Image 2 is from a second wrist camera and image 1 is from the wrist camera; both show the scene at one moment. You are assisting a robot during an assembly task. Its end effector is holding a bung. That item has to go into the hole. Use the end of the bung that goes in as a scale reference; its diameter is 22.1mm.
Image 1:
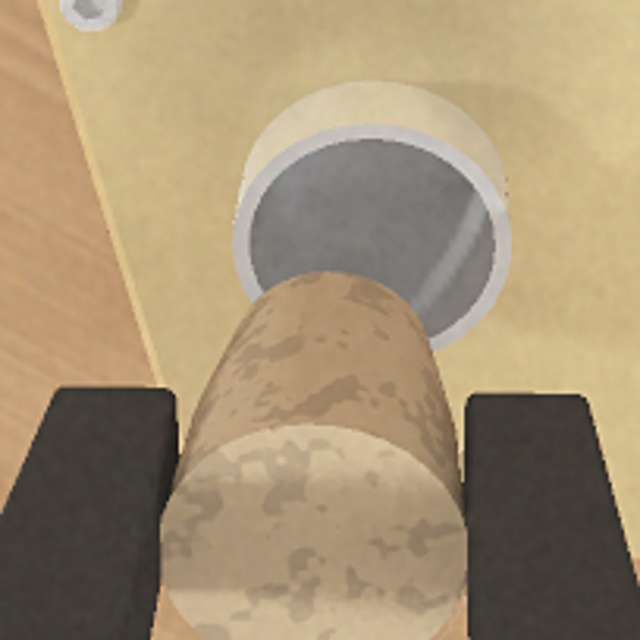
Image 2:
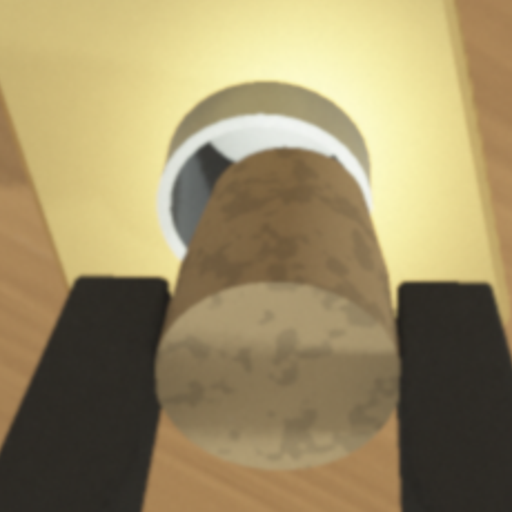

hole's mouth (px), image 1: (372, 247)
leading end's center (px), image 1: (331, 359)
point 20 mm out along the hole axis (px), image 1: (366, 379)
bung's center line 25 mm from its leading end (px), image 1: (314, 546)
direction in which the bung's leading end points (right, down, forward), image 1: [0.02, -0.37, 0.93]
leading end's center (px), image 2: (288, 212)
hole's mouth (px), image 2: (264, 208)
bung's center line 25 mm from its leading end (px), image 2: (278, 371)
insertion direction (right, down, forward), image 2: [0.01, -0.41, 0.91]
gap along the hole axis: 9.2 mm
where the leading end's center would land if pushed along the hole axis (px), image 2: (292, 168)
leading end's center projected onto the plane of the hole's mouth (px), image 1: (336, 300)
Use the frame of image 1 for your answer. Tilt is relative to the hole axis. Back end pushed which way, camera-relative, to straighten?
Away from the camera.
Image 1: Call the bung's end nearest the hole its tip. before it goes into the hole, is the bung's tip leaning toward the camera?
no
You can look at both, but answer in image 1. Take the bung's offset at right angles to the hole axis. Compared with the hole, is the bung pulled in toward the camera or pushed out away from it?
Pushed out
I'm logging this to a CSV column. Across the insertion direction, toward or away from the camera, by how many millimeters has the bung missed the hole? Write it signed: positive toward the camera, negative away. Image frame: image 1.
-6.0
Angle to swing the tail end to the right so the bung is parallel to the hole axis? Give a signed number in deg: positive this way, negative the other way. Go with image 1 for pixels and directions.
1
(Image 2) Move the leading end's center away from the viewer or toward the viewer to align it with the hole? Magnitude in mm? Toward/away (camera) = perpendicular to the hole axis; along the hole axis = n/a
away, 6.1 mm
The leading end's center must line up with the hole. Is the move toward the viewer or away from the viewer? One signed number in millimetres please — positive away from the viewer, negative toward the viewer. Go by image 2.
6.1
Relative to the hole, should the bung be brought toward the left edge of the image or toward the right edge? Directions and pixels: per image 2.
It should be brought toward the left edge.
